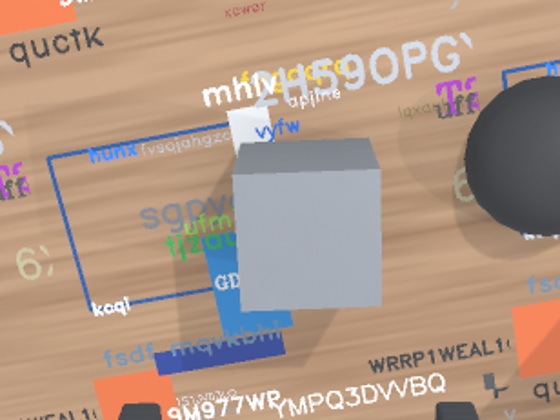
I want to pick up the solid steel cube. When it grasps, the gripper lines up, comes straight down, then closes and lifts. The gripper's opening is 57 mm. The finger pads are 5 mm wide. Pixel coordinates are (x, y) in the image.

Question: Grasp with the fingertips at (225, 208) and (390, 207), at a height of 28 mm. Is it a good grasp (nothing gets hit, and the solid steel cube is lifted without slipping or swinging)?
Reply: Yes.
